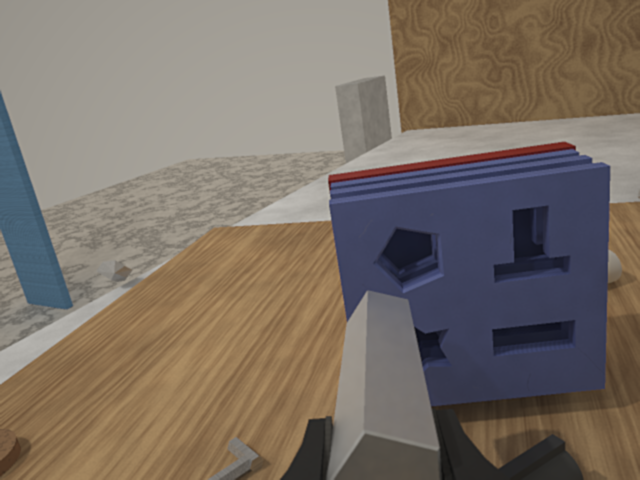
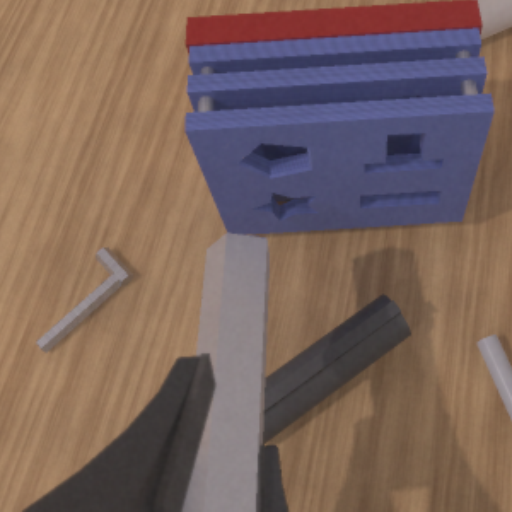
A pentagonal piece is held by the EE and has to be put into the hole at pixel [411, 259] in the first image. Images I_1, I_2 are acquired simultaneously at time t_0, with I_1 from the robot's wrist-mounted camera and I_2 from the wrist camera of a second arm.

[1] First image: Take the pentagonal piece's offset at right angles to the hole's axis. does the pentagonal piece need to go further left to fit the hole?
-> no
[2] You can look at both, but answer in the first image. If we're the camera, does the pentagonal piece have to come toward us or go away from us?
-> toward us
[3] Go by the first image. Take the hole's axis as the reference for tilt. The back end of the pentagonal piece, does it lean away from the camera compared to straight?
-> No
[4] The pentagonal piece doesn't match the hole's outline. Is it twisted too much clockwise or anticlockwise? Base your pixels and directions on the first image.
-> clockwise
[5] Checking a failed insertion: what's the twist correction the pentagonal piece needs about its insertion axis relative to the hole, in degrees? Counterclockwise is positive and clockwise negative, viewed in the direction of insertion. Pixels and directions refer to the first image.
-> 2°
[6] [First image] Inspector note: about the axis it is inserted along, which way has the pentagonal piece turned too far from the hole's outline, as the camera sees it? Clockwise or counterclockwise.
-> clockwise
